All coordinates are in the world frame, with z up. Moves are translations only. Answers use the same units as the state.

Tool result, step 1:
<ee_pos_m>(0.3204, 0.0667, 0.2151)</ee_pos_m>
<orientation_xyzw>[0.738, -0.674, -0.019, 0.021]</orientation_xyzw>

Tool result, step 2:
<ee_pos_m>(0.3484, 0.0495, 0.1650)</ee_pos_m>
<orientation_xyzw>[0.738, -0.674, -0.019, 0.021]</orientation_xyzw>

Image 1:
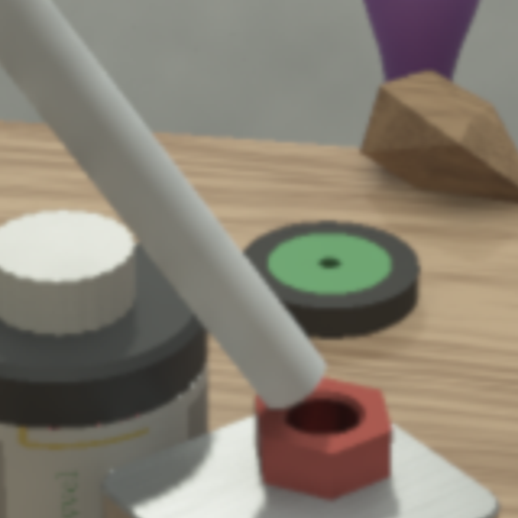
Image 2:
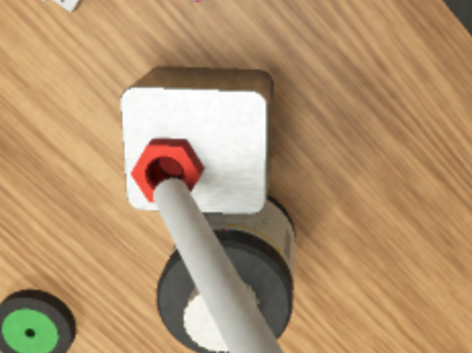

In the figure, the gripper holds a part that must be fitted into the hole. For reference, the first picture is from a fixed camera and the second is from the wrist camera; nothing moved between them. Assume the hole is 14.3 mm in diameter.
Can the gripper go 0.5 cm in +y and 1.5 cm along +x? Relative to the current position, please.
(0.0150, 0.0050, 0.0000)
